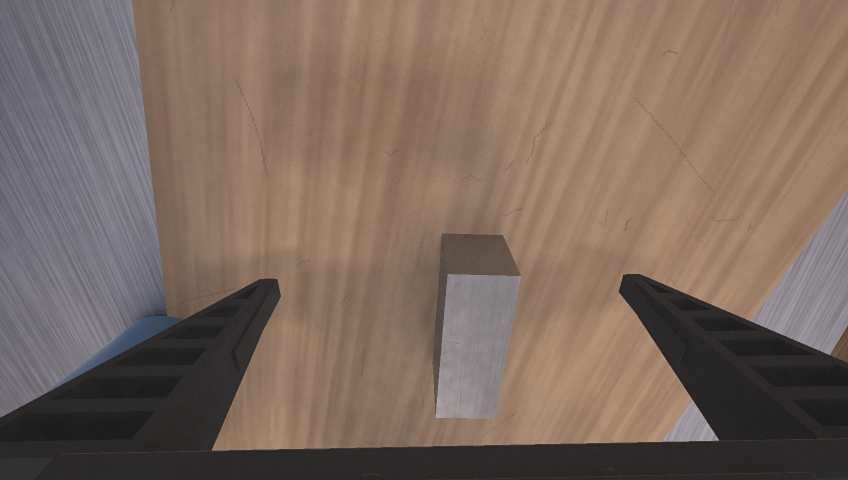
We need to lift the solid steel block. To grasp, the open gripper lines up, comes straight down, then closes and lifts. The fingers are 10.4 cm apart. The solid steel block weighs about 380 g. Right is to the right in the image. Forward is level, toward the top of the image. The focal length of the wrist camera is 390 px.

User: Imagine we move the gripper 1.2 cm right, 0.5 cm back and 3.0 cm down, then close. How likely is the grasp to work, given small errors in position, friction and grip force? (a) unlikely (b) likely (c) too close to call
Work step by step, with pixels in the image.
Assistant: Open fingertips: (338, 254) and (611, 251)
Their height above the table: 0.7 cm
Way in: clear.
The fingers overlap it by 2.3 cm from their tips.
Width at the pads: 2.3 cm
Once gripped, the pads press on it head-on.
Weight: about 380 g
Center of mass: (468, 327), 2.9 cm horizontally from the middle of where it's gripped
The pads can hold that.
Answer: b
